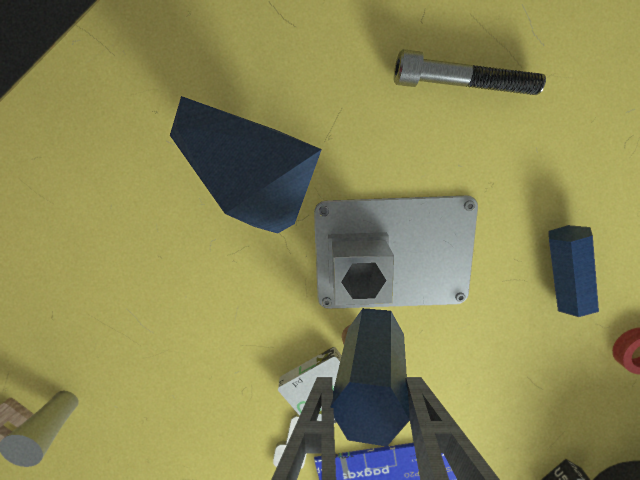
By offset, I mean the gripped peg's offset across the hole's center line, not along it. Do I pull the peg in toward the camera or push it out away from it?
Pull it in toward the camera, 4.3 mm.
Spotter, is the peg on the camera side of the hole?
No
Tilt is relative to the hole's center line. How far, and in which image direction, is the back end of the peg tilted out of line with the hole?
10° to the left
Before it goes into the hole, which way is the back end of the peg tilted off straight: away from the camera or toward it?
The back end is tilted 7° toward the camera.
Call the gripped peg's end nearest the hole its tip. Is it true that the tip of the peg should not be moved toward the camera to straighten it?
No
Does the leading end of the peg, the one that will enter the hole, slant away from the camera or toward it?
away
